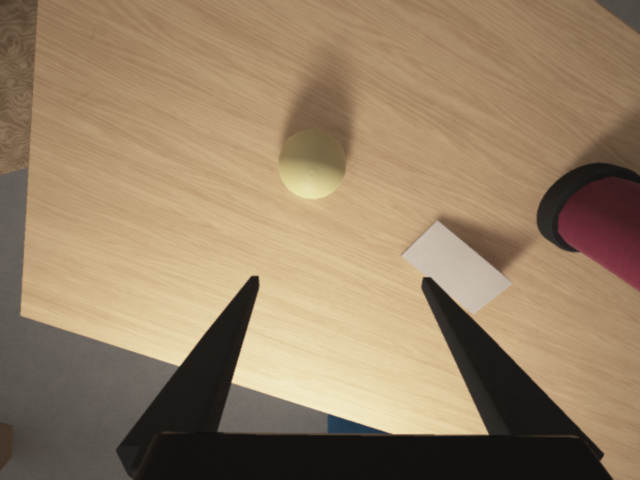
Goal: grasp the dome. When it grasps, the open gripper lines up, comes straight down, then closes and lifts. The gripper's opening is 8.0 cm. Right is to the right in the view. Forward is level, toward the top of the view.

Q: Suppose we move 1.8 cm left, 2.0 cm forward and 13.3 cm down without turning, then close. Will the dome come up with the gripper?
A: No

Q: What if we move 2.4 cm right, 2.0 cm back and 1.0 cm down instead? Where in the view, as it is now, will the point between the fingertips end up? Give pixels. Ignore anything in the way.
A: [382, 301]

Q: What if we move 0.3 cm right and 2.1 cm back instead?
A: [345, 314]

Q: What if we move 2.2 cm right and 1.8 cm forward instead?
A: [388, 249]

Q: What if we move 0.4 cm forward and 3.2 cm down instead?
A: [337, 244]
